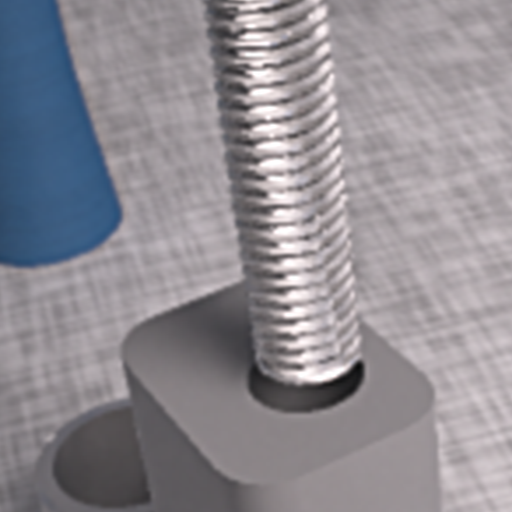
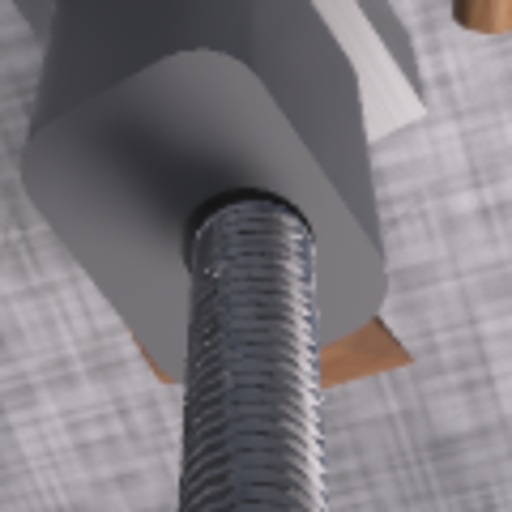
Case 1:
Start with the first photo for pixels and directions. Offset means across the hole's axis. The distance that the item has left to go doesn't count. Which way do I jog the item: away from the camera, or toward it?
toward

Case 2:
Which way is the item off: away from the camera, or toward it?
away

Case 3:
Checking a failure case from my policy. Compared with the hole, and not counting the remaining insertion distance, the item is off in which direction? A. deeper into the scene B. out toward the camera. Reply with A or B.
A

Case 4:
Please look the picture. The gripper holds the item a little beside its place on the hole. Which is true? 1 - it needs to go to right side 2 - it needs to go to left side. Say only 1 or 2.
2
